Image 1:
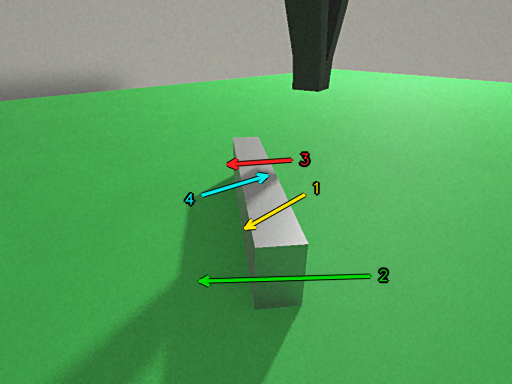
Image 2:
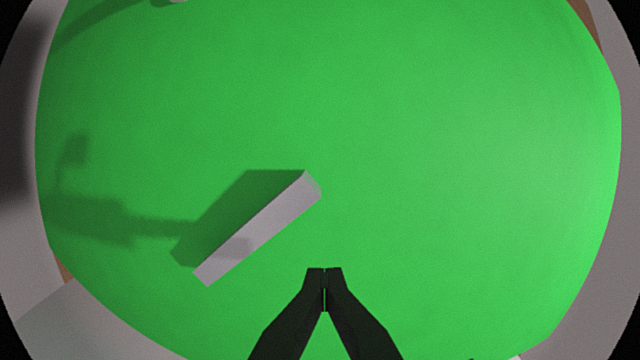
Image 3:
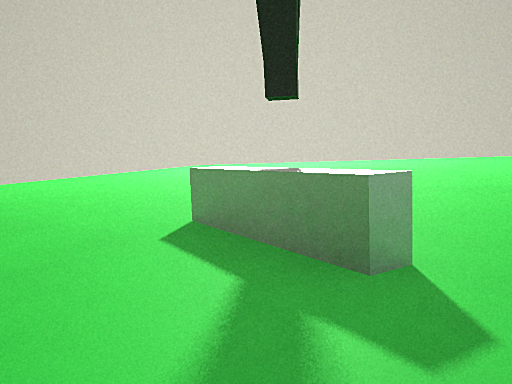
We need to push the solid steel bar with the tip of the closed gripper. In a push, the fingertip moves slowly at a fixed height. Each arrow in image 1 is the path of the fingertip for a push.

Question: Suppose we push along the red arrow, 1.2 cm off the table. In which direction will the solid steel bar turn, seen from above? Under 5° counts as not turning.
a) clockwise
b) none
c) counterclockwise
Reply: c
